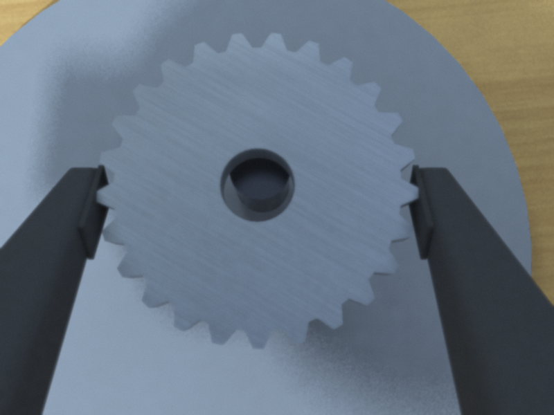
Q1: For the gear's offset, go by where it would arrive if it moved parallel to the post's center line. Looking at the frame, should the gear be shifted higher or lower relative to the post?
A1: Higher
